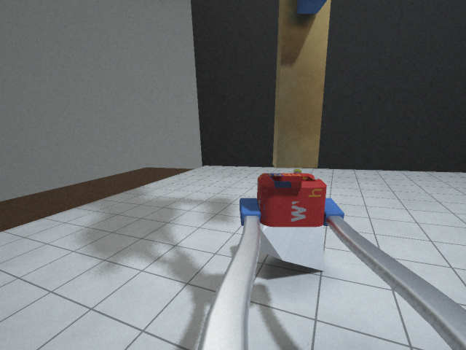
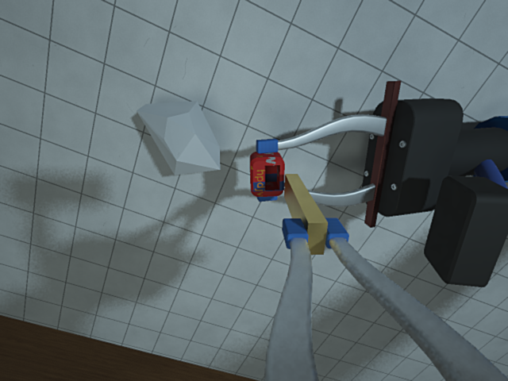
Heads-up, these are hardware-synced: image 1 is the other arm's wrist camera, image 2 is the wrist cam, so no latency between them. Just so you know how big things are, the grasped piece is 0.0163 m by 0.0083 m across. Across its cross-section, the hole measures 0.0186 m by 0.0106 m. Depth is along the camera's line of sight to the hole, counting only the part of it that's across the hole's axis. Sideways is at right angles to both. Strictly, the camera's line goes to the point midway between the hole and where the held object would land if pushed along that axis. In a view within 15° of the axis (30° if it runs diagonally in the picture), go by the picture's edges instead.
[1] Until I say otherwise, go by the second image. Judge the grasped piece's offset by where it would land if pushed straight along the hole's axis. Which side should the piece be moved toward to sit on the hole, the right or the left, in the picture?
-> left

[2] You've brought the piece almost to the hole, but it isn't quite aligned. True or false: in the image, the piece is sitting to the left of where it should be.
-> False

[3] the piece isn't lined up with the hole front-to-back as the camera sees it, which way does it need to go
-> forward, toward the camera

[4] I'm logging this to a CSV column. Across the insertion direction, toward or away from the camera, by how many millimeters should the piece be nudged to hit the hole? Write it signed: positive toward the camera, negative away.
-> 7

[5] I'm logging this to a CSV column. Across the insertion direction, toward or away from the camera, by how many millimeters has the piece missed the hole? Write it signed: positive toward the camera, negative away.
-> -7
